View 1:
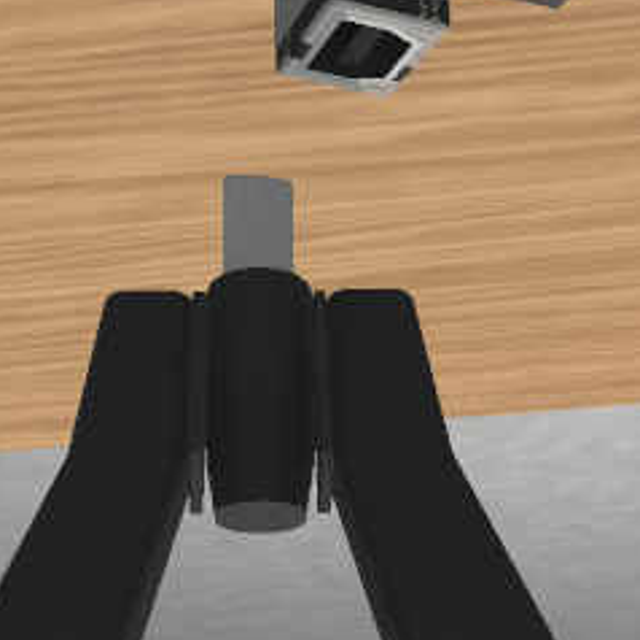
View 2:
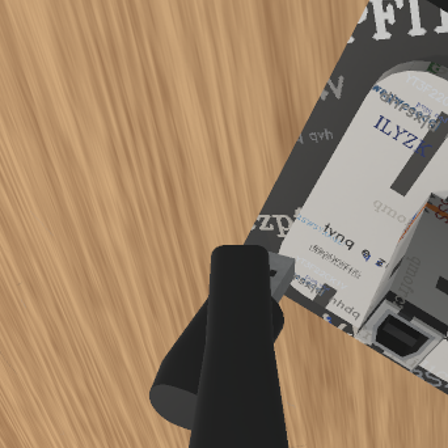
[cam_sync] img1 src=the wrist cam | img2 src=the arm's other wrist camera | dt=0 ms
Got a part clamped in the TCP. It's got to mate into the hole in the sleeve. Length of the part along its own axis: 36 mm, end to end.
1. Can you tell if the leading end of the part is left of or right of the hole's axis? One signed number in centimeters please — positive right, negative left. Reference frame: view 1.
-1.07
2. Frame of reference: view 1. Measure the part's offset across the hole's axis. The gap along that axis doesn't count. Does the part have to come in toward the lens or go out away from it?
in
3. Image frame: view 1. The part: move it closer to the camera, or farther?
Closer
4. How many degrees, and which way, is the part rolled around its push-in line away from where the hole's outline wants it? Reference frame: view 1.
22° counterclockwise.
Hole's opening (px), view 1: (361, 52)
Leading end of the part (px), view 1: (258, 192)
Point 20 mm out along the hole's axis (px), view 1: (369, 244)
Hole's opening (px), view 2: (398, 337)
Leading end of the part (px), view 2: (274, 267)
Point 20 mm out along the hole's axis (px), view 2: (368, 416)
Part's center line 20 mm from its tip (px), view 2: (229, 338)
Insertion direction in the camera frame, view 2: [0.38, -0.62, 0.69]
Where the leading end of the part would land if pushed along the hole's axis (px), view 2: (277, 263)
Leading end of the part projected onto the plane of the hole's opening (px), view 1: (258, 182)
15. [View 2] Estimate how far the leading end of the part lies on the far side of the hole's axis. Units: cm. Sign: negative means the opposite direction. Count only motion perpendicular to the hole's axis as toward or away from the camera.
-0.30
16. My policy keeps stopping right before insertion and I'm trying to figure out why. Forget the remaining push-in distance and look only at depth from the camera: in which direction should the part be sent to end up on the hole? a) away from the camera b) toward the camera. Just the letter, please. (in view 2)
a
